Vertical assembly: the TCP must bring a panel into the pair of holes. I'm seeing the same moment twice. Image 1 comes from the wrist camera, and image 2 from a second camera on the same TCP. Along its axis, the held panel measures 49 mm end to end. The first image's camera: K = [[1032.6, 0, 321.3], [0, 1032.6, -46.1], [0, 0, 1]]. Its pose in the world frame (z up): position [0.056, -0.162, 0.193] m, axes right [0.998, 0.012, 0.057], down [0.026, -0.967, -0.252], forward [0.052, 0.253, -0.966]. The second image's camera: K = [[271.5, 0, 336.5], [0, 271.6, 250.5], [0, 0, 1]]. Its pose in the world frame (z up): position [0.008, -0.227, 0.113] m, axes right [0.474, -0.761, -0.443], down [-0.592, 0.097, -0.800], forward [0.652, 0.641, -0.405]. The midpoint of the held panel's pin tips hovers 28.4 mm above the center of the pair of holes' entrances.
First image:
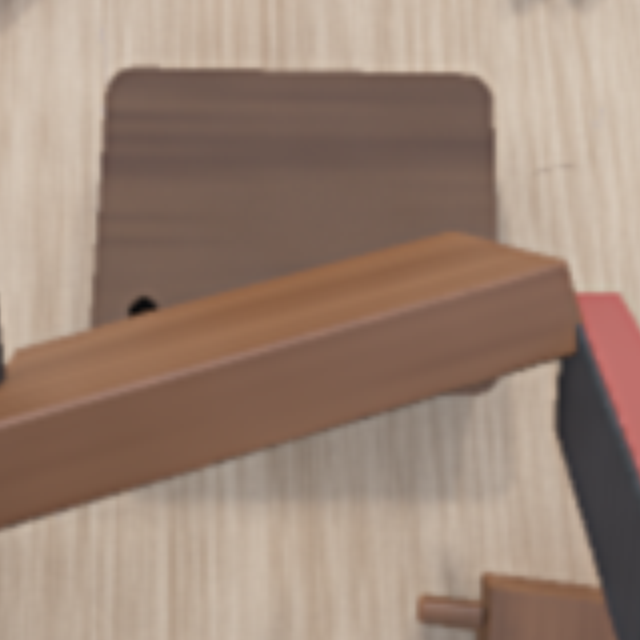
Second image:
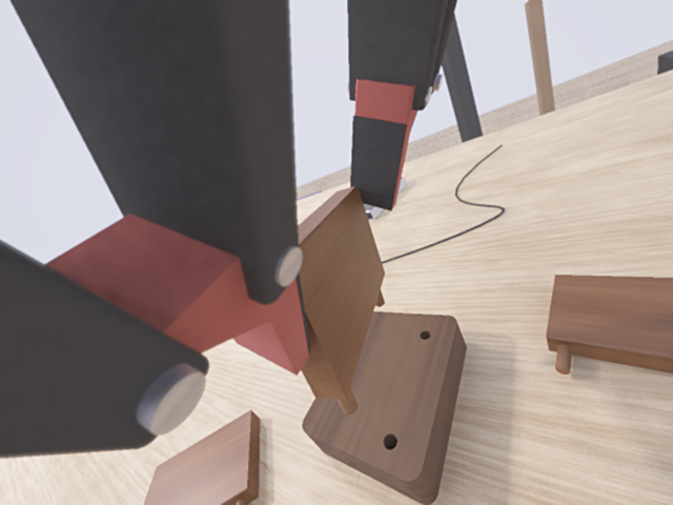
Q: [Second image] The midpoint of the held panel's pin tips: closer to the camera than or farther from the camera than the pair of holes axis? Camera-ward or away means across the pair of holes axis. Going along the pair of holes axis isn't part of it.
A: Closer

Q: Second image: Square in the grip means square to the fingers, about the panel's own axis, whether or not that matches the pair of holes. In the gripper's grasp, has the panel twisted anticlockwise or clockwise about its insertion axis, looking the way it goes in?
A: Anticlockwise

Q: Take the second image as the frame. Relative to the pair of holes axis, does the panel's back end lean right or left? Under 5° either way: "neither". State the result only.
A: Right

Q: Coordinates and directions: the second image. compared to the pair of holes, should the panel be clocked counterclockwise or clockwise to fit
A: clockwise

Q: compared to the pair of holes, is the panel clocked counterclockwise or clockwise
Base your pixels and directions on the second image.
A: counterclockwise

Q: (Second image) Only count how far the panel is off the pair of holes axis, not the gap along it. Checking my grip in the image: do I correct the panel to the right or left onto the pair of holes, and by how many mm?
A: Right, 6.8 mm

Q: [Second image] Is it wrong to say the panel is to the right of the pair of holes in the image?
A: Yes

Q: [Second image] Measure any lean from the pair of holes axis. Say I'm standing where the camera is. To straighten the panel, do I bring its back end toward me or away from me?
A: Toward
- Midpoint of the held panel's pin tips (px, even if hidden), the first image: (241, 308)
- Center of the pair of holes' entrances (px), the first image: (284, 313)
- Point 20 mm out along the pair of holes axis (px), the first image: (288, 325)
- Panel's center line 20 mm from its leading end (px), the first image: (259, 334)
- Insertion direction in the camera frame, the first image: [-0.06, 0.25, 0.97]
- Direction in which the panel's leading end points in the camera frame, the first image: [-0.18, 0.18, 0.97]
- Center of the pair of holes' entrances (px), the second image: (410, 381)
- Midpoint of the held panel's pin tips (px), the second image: (368, 346)
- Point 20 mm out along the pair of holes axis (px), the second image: (391, 347)
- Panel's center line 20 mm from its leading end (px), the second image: (350, 298)
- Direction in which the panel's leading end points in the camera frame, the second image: [0.33, 0.87, 0.36]
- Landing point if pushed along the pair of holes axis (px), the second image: (398, 395)
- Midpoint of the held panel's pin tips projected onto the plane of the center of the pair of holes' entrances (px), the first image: (244, 294)

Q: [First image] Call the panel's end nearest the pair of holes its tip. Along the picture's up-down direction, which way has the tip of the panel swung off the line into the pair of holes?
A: Upward

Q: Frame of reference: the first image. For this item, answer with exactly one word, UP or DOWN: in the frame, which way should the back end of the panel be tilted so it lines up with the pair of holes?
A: UP

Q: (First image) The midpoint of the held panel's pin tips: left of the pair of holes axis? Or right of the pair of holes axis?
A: Left

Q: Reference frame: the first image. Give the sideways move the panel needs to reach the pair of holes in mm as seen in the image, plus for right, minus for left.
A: +6.6 mm

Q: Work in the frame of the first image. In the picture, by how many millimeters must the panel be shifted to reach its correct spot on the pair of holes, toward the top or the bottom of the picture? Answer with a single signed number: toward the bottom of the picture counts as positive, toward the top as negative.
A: +3.0 mm

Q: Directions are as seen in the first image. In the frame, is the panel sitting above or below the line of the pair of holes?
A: Above
